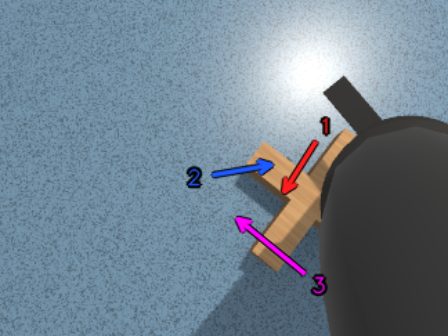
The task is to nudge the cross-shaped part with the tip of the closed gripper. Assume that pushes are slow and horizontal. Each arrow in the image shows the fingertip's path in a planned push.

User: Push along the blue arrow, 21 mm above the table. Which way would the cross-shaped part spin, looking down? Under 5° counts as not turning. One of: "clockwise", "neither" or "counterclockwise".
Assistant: clockwise
